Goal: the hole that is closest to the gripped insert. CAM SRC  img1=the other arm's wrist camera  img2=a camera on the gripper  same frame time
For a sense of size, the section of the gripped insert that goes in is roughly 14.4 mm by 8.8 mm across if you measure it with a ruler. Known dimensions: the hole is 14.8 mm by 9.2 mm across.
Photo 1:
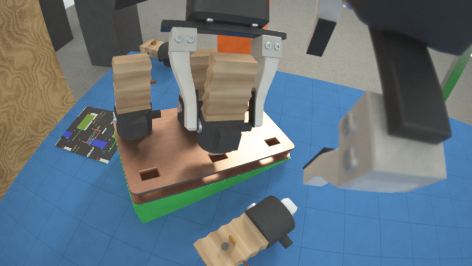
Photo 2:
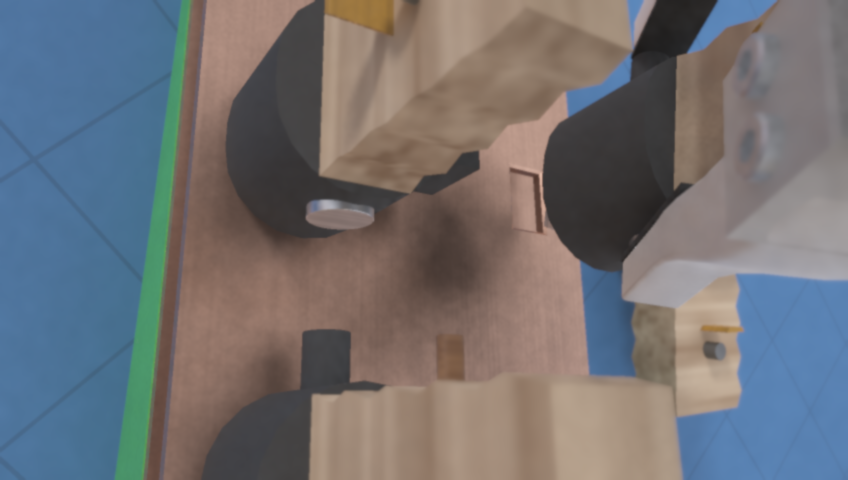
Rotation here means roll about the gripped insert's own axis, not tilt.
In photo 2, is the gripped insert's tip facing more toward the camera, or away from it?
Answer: away
